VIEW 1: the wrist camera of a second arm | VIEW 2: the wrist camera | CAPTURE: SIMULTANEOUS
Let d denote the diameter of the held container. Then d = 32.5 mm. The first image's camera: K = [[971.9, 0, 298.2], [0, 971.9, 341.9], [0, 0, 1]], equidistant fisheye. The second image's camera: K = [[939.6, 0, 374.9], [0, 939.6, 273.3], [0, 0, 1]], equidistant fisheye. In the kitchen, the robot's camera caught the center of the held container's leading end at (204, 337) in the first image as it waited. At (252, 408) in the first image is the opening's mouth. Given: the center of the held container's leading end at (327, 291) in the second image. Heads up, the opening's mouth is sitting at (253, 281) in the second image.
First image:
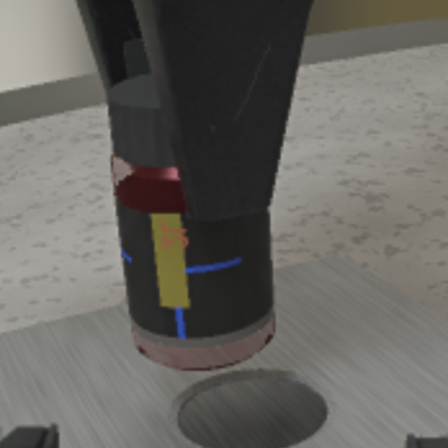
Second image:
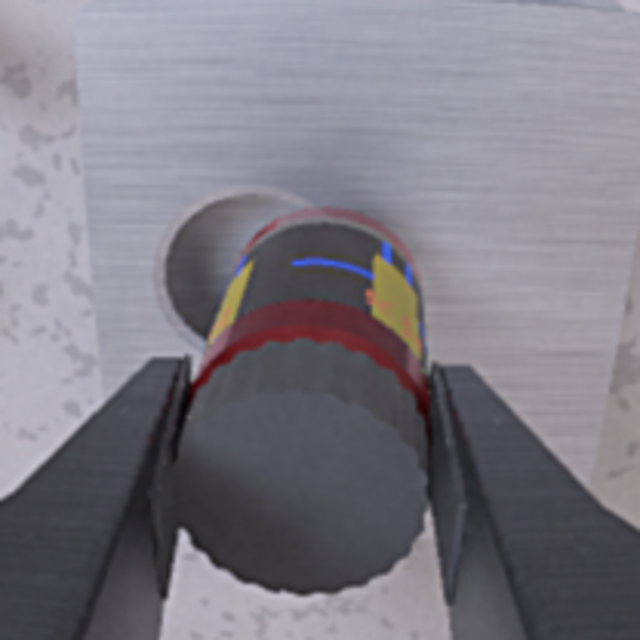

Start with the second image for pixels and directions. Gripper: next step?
Tilt the held container's rear end 3.7 deg right, pivoting on its leading end. Shift the held container 13.5 mm left and 5.6 mm away from the camera. Then guide it straight in.
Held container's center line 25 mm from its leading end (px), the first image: (195, 237)
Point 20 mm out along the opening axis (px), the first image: (246, 328)
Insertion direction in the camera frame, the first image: [0.04, 0.89, 0.45]
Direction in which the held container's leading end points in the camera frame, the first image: [0.04, 0.86, 0.51]
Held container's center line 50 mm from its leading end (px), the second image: (303, 460)
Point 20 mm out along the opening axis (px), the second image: (244, 333)
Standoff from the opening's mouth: 13.1 mm
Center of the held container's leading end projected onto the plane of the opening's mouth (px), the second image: (327, 260)
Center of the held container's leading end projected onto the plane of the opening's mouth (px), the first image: (209, 388)

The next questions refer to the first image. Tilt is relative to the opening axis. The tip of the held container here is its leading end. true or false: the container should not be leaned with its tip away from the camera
true

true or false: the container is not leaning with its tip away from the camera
false
